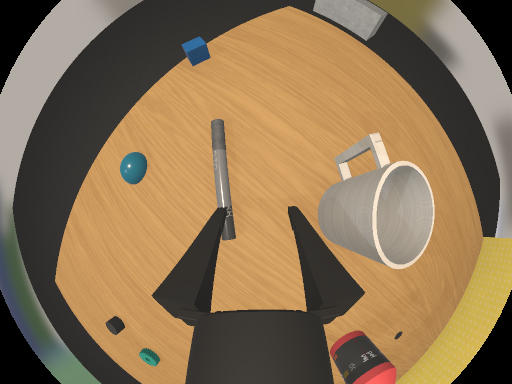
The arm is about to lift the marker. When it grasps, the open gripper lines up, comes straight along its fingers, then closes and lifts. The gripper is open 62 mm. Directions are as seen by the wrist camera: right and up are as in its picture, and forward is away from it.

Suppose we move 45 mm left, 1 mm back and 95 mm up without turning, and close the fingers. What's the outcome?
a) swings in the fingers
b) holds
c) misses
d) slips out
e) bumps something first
c

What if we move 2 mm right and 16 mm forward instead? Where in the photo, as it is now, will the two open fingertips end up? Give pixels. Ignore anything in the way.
(231, 208) and (287, 207)

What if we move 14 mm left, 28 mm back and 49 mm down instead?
(208, 265) and (277, 265)

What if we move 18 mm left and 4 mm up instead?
(209, 205) and (270, 204)
